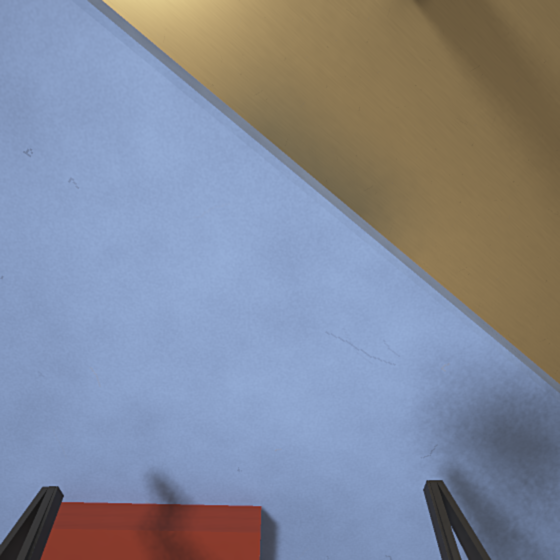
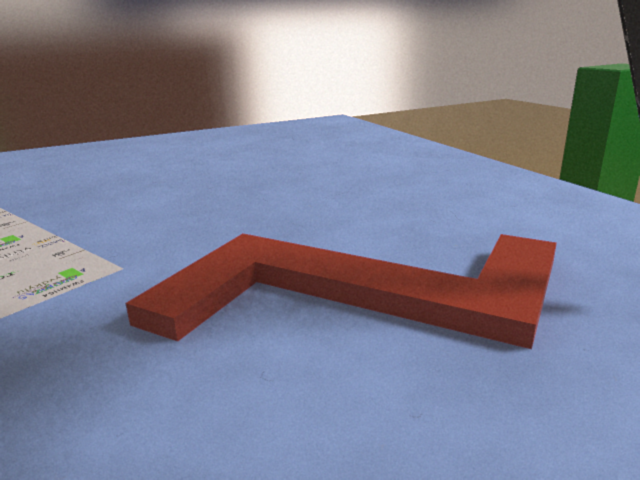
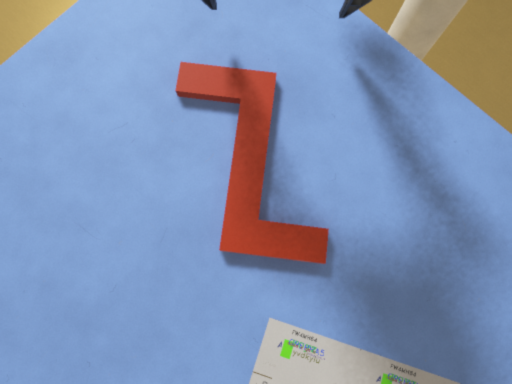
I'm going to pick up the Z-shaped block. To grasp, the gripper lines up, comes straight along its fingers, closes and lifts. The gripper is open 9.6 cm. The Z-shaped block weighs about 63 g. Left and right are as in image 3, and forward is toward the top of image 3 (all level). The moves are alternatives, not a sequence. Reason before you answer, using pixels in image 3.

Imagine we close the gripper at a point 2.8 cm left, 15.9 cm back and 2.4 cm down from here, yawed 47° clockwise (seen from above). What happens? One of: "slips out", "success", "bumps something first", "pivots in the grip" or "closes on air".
Open fingertips: (203, 168) and (282, 265)
Their height above the table: 0.6 cm
Way in: clear.
The fingers overlap it by 0.5 cm from their tips.
They meet a corner or a slope.
That's too steep for friction to hold.
Answer: slips out

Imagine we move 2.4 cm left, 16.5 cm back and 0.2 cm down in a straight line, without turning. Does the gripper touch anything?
Path of the gripper's tip: (277, 11) to (246, 220)
Height above the table: 3.0 cm to 2.8 cm
Nothing is in the way.
Answer: No

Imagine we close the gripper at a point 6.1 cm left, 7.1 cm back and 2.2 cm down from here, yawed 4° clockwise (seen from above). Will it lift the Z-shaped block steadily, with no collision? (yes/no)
Open fingertips: (141, 100) and (260, 115)
Their height above the table: 0.8 cm
Way in: a finger hits the Z-shaped block at (260, 117).
Answer: no
